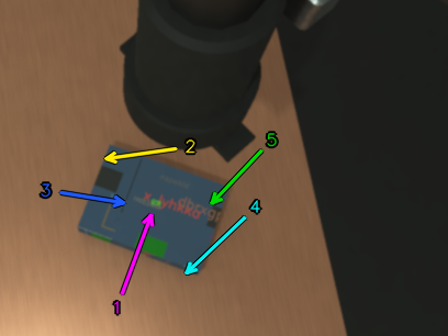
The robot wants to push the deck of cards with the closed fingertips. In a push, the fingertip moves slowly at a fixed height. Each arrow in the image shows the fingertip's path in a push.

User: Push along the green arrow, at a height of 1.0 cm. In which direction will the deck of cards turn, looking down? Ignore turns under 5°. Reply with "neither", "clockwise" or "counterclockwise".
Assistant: clockwise
